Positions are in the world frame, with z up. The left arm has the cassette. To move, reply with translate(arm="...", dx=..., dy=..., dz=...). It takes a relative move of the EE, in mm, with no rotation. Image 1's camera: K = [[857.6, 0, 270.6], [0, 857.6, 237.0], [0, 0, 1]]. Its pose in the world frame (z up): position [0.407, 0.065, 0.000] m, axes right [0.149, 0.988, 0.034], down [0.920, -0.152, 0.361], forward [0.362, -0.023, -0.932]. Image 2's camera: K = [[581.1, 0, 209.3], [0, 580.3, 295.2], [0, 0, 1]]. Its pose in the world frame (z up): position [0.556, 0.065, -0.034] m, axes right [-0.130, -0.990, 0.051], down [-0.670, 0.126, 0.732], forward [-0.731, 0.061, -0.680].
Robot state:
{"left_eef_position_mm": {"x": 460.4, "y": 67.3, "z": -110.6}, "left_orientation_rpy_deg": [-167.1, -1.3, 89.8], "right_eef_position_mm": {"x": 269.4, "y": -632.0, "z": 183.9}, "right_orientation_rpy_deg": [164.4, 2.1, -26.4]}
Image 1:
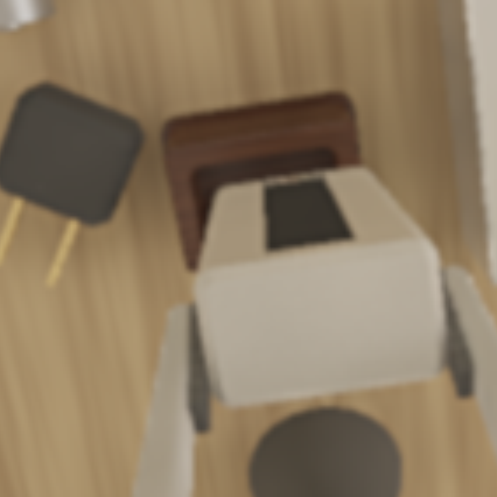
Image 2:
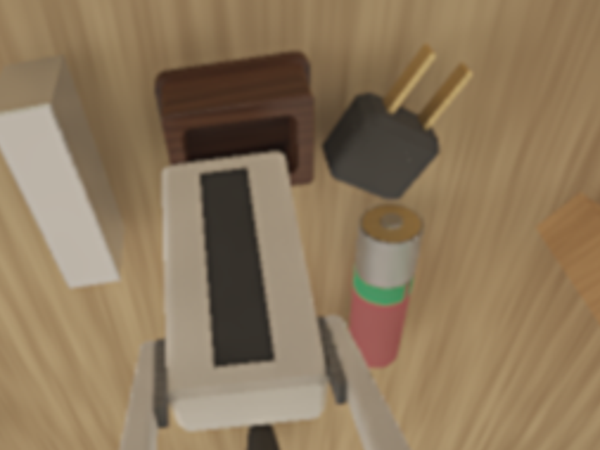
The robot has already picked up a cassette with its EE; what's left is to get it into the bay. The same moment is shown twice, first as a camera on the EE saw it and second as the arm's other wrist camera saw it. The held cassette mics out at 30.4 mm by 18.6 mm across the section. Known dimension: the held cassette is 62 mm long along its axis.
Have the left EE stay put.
translate(arm="left", dx=0.0, dy=0.0, dz=0.0)
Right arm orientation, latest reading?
[164.4, 2.1, -26.4]
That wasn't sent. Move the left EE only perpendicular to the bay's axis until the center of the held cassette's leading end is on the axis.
translate(arm="left", dx=-0.9, dy=-5.3, dz=0.0)
